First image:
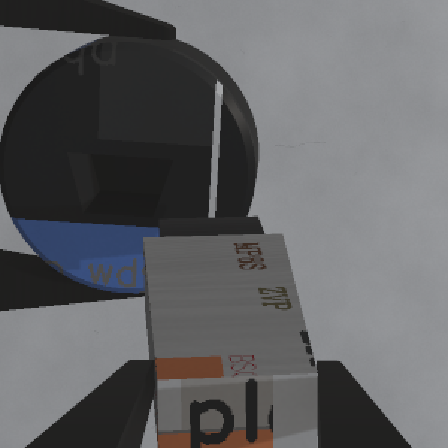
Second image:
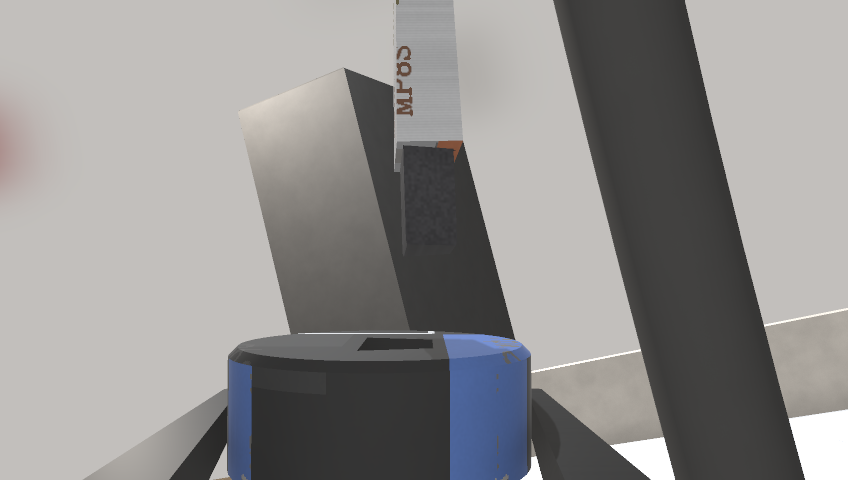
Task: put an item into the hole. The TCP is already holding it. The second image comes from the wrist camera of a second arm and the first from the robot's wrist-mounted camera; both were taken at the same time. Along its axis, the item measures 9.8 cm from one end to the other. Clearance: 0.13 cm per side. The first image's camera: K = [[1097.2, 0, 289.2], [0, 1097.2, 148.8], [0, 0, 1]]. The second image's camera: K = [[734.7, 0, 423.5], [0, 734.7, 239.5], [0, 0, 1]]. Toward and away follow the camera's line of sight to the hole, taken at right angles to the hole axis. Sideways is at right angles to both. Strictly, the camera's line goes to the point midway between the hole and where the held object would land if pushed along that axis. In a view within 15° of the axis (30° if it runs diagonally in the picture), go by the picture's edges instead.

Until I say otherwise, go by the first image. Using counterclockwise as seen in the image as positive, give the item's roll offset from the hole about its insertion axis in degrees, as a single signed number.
3.8
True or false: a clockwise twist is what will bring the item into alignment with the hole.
True
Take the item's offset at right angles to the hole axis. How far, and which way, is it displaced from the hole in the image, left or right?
25 mm right
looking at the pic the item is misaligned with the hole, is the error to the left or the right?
to the right
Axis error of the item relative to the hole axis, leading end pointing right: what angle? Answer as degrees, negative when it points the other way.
-5.7
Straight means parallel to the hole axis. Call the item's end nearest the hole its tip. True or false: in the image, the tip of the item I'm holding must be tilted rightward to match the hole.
True
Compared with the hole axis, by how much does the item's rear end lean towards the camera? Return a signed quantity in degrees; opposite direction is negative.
4.3
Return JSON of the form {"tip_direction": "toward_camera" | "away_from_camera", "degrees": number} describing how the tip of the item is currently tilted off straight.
{"tip_direction": "away_from_camera", "degrees": 4.3}
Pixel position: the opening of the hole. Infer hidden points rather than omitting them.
[119, 185]
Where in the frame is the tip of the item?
[209, 242]
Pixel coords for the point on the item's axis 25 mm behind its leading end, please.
[214, 273]
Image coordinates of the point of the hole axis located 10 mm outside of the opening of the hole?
[112, 195]
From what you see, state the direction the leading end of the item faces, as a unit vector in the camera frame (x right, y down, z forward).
[-0.12, -0.17, 0.98]
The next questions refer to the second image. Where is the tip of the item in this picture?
[429, 250]
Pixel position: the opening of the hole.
[397, 343]
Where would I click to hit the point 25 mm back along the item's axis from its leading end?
[425, 152]
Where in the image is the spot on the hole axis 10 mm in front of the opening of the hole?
[397, 296]
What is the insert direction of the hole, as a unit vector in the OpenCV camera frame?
[0.00, 1.00, -0.03]
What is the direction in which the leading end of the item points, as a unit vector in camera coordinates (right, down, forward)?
[0.03, 0.99, -0.15]
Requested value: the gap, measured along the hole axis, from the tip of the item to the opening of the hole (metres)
0.020
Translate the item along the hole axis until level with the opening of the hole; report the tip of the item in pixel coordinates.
[429, 333]
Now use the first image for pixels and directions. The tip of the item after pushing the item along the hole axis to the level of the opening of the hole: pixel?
[215, 219]
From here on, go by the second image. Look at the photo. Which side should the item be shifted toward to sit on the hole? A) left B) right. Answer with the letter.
A
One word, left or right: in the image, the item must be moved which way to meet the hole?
left
